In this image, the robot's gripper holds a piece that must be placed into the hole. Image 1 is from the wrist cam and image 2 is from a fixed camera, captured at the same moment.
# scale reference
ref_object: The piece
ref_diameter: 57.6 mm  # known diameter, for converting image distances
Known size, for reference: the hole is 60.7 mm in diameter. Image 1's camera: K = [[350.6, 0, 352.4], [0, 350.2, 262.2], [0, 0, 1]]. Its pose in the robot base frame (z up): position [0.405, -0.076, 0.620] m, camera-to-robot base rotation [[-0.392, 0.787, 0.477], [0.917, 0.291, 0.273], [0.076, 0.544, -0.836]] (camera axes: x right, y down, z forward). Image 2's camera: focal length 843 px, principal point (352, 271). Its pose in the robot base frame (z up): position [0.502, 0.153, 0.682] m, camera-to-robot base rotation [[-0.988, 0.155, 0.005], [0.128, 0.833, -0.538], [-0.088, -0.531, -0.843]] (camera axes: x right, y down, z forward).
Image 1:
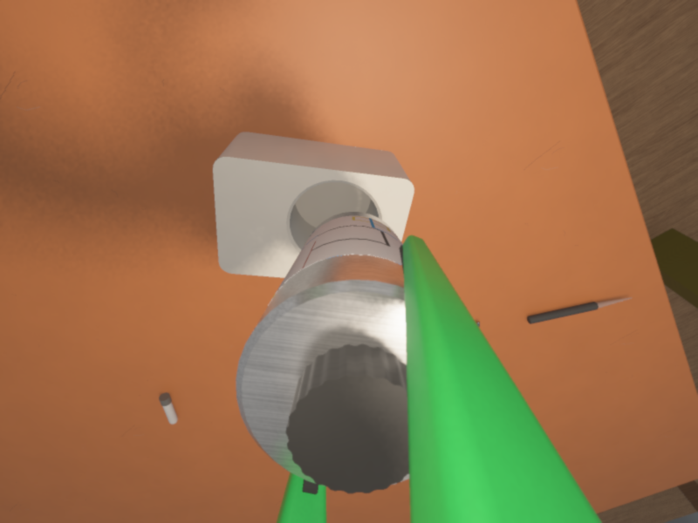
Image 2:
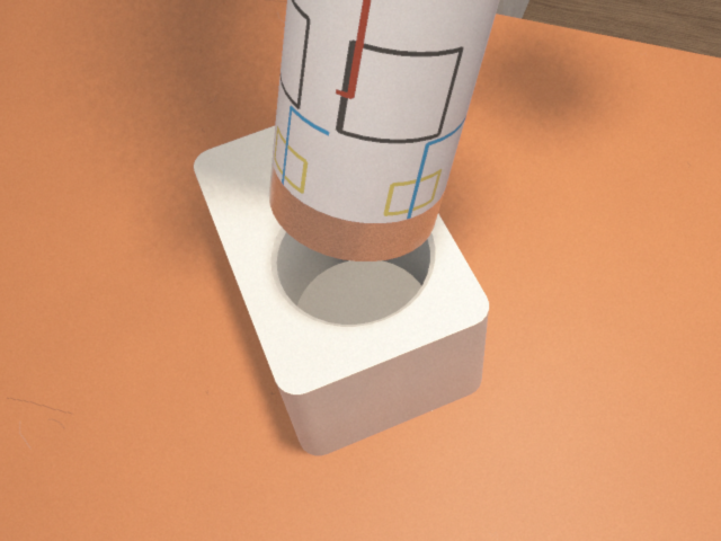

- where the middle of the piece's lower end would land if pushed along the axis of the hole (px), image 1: (348, 227)
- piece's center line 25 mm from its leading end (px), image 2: (363, 147)
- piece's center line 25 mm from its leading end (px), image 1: (353, 274)
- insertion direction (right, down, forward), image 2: [0.09, 0.53, 0.84]
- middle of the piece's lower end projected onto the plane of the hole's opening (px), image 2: (362, 272)
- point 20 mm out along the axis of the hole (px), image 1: (336, 241)
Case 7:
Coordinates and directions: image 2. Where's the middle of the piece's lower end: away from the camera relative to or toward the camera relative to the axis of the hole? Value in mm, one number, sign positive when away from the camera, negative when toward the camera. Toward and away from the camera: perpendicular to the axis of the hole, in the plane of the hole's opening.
-8.9
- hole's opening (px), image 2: (352, 254)
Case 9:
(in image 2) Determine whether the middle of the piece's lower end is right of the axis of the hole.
yes
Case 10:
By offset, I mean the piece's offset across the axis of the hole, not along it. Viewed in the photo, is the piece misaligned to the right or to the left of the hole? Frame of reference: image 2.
Right
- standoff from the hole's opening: 42.5 mm
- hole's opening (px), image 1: (334, 226)
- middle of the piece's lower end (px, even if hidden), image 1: (353, 261)
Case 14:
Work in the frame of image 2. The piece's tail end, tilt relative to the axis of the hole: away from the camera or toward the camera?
away
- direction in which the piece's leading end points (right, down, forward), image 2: [-0.14, 0.70, 0.70]
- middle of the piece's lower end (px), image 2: (352, 206)
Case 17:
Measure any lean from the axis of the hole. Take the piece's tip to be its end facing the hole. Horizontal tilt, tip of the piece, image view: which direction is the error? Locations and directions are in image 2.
Left
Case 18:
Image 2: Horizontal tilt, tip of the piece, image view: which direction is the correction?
Right
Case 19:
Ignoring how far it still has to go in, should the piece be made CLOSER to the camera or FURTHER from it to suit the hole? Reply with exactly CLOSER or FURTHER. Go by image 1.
CLOSER
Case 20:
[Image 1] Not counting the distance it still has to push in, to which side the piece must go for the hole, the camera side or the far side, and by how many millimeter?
To the camera side, 1.9 mm.
